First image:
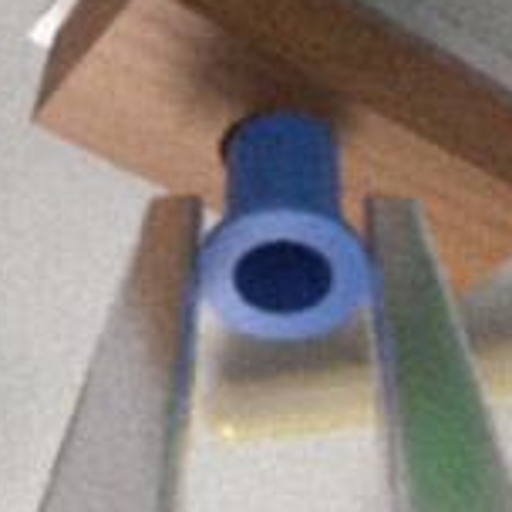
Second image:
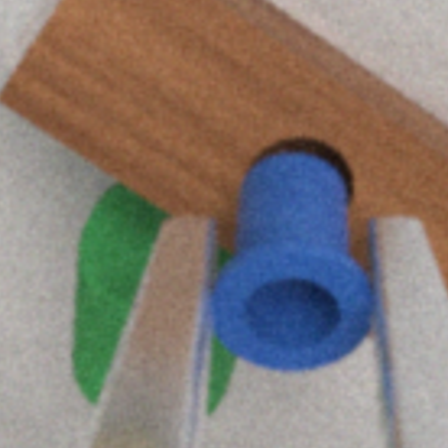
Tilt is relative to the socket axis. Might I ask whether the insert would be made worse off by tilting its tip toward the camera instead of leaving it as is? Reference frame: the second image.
Yes
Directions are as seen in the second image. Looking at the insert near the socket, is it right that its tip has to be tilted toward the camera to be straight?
No
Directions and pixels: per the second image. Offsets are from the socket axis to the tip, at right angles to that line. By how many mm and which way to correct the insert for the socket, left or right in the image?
0.9 mm right
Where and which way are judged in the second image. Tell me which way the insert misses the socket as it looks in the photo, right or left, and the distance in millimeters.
Left, 0.9 millimeters
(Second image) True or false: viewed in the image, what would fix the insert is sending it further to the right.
True
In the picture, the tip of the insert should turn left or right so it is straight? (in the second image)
left
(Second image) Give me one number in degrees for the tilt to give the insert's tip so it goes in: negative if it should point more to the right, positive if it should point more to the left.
+2°
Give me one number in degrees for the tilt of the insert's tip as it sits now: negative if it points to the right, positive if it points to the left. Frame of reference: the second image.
-2°
